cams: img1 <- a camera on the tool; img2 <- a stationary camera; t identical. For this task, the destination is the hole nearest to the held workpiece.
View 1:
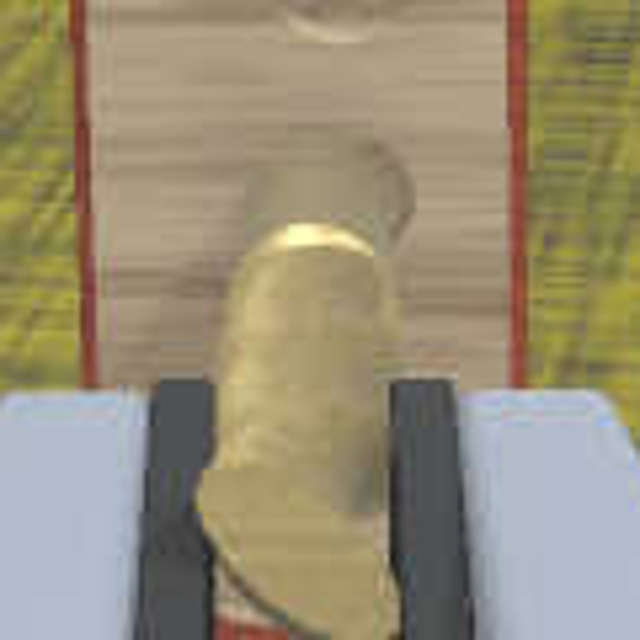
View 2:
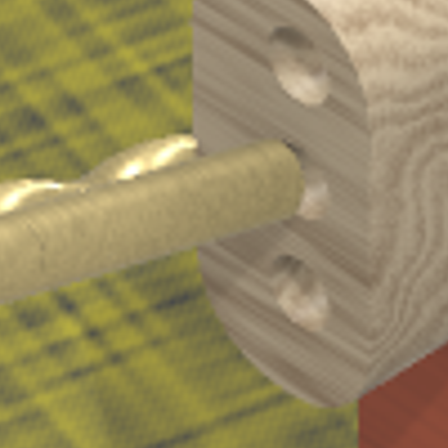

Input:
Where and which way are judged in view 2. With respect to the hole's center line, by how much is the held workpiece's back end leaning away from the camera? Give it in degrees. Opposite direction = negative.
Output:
-11

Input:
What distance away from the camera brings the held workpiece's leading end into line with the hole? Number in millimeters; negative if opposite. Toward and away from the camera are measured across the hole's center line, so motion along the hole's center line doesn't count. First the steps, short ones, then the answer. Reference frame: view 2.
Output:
View 2: leading end at [280, 177], hole at [299, 181]
View 1: leading end at [317, 206], hole at [343, 200]
Let g be the gap along the axis, d the offset away from view 2's camera, and s the offset downward in view 2
s ≈ -1.3 mm
In view 2 it looks 1.5 mm out along the axis: 0.84 g + 0.54 d = 1.5
In view 1 it looks -1.7 mm across the axis (right is positive): -0.69 d + 0.73 s = -1.7
Solving: g = 1.1 mm, d = 1.1 mm
Final answer: -1.1

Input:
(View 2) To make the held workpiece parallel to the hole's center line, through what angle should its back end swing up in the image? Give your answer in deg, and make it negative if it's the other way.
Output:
-11
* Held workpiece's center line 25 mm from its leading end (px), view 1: [314, 258]
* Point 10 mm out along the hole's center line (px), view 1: [346, 263]
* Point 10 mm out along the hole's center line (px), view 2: [227, 224]
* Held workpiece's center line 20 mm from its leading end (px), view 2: [139, 218]
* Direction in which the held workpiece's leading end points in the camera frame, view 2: [0.69, -0.18, 0.70]
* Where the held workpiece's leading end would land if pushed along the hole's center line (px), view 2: [287, 172]
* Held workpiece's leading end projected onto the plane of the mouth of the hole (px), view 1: [317, 199]
